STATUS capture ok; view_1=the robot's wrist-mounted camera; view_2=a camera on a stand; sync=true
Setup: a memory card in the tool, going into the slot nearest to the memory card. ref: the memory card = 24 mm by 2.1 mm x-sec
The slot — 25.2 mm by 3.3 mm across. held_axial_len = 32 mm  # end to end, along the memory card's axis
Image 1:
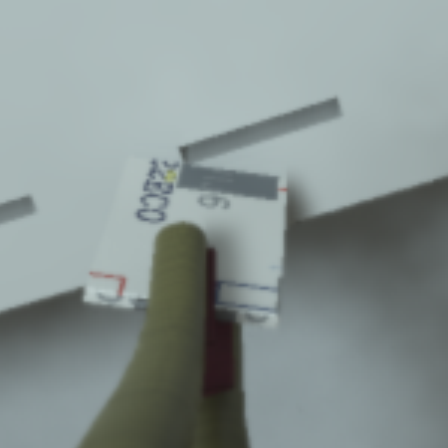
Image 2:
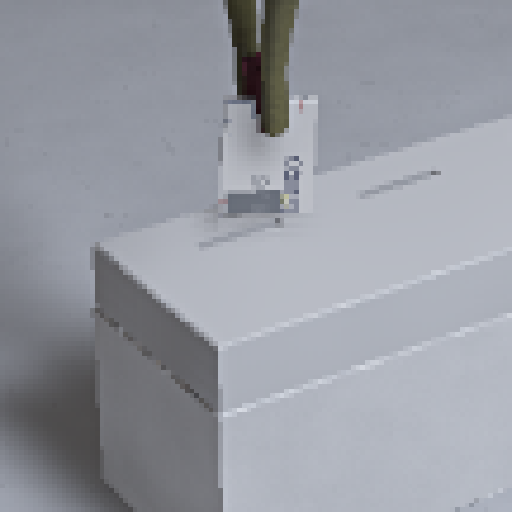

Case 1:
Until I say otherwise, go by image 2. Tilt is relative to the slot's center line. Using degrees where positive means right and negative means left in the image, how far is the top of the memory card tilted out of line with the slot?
3°

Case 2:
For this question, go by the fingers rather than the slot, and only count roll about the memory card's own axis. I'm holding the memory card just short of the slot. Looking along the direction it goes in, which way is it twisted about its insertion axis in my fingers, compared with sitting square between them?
Clockwise

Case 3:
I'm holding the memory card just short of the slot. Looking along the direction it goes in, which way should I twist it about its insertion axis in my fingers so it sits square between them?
Counterclockwise

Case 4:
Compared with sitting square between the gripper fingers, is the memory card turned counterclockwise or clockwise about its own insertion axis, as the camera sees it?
Clockwise

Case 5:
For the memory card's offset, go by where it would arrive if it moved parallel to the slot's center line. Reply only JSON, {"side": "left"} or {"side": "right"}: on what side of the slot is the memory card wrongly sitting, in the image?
{"side": "right"}

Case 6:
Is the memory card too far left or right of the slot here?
right

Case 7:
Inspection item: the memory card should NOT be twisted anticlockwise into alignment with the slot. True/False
False

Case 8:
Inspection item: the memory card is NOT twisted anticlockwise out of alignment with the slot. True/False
True

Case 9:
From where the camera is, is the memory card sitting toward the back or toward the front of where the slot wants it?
back

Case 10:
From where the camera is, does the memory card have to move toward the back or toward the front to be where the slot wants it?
front

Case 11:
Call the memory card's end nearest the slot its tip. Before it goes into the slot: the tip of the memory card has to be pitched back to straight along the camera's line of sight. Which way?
Away from the lens

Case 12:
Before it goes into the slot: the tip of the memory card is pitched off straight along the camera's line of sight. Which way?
Toward the lens

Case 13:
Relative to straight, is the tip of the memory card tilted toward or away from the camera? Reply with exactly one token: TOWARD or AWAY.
TOWARD
